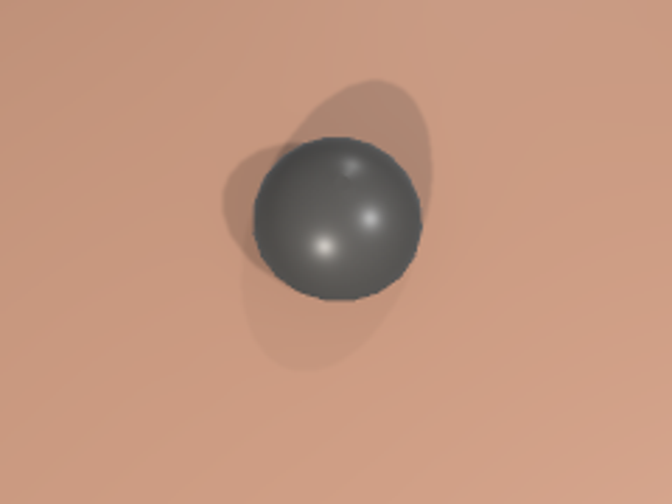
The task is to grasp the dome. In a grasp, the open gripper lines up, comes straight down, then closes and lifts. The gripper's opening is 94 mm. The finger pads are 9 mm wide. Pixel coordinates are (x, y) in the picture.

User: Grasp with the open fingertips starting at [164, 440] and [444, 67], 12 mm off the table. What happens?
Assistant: It slips out of the fingers as they lift.
